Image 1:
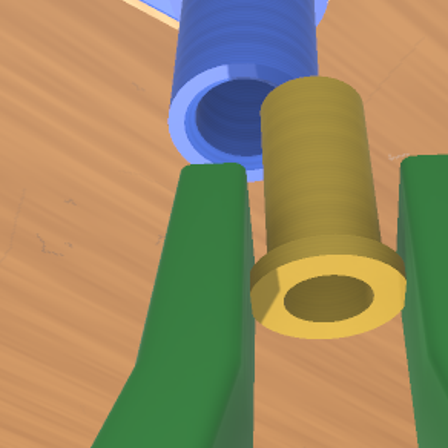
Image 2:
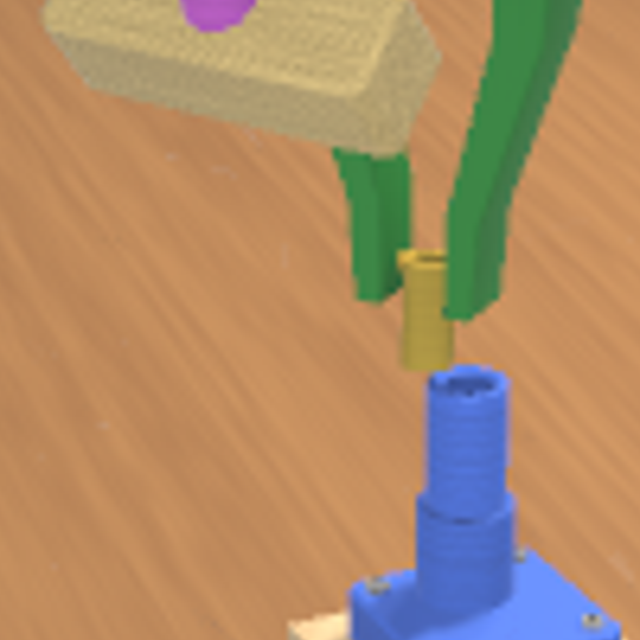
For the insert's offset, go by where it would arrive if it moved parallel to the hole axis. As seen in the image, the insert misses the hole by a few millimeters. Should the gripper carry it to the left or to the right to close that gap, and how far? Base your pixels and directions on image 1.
To the left, 7 mm

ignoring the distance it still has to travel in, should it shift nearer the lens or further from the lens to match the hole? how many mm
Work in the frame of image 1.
further from the lens, 5 mm

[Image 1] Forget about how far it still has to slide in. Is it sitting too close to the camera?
Yes

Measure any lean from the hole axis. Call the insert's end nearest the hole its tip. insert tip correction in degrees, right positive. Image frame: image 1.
2

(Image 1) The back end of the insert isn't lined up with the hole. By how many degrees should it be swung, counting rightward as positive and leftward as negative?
-2°

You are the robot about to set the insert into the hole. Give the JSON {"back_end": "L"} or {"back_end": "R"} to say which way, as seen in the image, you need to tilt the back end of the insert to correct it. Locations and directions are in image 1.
{"back_end": "L"}

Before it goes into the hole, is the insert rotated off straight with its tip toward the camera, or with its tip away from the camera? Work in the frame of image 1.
It's rotated with its tip toward the camera.

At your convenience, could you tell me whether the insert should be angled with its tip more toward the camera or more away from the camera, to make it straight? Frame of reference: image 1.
Away

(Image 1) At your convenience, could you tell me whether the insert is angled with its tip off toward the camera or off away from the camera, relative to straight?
Toward
